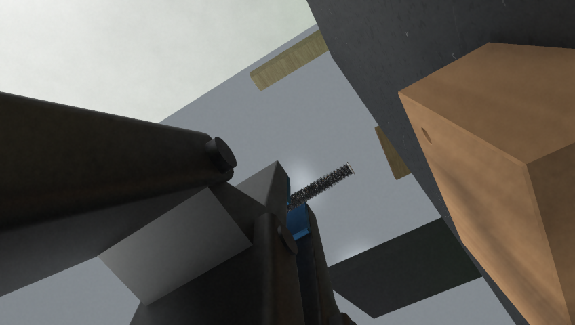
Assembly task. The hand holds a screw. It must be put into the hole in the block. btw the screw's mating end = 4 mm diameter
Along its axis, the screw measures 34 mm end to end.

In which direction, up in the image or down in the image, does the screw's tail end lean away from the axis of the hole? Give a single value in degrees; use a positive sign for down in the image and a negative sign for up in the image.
3
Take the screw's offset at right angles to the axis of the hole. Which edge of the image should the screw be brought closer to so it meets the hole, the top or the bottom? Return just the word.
bottom
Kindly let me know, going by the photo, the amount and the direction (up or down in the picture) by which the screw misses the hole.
Up, 1.4 mm
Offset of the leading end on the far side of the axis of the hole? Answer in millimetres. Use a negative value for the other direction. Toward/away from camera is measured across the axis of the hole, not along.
3.2
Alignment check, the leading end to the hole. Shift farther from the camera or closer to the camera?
Closer
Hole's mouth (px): x=426, y=136
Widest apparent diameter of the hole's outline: 18 px
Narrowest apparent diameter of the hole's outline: 4 px
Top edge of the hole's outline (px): x=421, y=128
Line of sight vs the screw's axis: 89°
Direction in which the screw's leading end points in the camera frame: [0.84, -0.52, -0.16]
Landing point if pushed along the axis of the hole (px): x=420, y=132
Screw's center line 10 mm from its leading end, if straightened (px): x=317, y=184
